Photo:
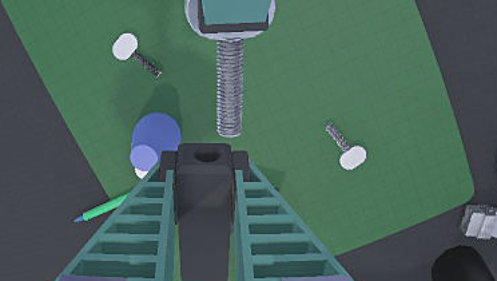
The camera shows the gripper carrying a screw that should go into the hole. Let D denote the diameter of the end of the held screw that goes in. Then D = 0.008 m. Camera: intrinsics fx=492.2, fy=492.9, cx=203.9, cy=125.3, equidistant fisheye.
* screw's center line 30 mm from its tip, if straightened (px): (232, 43)
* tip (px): (229, 132)
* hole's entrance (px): (207, 154)
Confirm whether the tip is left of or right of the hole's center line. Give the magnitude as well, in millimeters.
right, 7.0 mm
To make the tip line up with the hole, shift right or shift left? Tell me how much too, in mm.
left, 7.0 mm
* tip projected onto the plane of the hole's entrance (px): (228, 160)
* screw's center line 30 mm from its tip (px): (230, 39)
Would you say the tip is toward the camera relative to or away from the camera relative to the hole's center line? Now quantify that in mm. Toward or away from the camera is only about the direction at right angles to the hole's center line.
toward, 3.3 mm
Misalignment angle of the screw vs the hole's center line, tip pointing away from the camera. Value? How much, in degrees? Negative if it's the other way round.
-6.4
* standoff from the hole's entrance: 11.0 mm
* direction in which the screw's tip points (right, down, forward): [0.01, 0.90, 0.43]
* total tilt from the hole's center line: 6.5°
